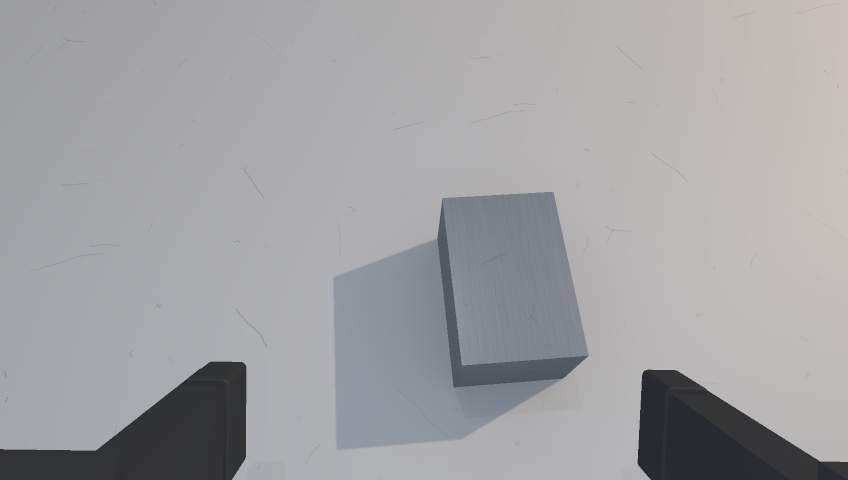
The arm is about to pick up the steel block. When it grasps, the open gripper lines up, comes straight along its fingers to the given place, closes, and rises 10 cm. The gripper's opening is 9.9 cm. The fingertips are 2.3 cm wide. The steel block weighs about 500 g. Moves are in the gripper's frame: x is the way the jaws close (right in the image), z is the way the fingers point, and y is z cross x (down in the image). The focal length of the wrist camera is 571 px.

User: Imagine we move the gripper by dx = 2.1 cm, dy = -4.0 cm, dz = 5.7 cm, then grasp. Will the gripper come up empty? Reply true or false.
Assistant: false

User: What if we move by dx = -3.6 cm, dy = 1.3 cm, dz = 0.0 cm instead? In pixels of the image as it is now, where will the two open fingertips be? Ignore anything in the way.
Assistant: [99, 461] and [494, 466]

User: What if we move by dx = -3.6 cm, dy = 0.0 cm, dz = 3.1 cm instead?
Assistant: [155, 372] and [481, 378]
